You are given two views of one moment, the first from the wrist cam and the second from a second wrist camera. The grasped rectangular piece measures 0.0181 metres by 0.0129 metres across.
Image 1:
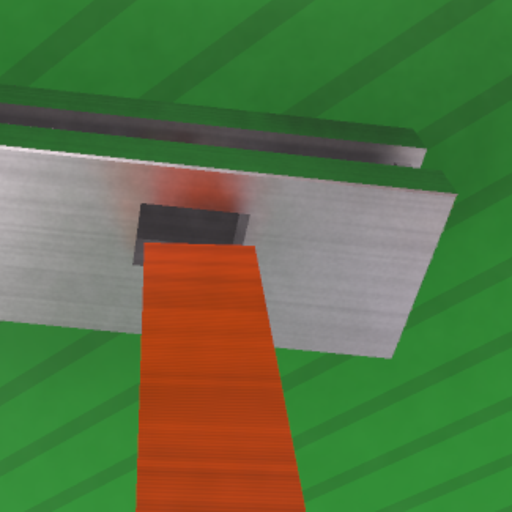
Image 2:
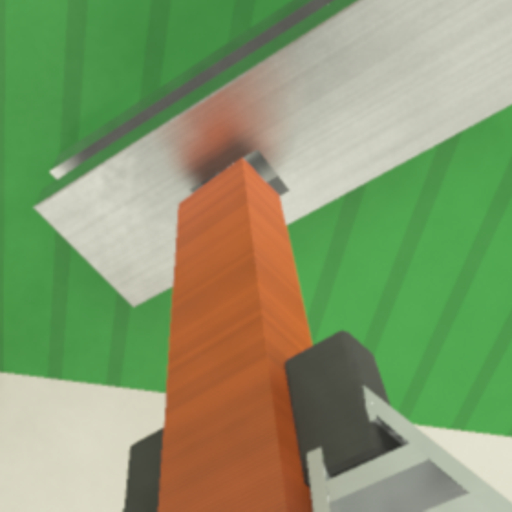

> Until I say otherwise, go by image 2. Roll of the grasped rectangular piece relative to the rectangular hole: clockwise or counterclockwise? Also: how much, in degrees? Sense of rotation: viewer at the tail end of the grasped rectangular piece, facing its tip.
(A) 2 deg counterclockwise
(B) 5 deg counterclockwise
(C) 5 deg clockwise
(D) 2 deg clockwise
B
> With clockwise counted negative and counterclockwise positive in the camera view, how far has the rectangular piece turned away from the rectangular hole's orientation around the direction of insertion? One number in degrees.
+5°
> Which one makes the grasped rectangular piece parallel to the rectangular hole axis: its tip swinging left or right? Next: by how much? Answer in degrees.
0 deg
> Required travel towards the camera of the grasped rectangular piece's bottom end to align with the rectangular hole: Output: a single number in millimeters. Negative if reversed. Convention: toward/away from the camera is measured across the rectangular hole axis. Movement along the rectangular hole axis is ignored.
-1.6
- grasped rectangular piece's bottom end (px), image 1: (197, 274)
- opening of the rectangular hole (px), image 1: (189, 240)
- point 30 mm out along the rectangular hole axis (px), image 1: (199, 376)
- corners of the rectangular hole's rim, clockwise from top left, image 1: (140, 202), (250, 214), (236, 275), (132, 265)
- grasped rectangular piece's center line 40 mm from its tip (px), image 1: (213, 498)
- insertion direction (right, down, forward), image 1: [0.02, -0.48, 0.88]
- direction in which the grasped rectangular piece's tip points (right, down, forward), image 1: [0.03, -0.48, 0.88]
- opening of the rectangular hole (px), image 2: (239, 190)
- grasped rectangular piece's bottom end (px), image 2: (228, 200)
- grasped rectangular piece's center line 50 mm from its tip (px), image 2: (245, 428)
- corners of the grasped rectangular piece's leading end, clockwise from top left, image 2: (178, 203), (242, 157), (280, 196), (216, 239)
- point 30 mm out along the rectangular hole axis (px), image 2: (249, 290)
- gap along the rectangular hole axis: 5.6 mm
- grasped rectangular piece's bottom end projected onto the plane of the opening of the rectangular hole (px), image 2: (227, 184)
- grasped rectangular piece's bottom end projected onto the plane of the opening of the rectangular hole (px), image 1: (195, 253)
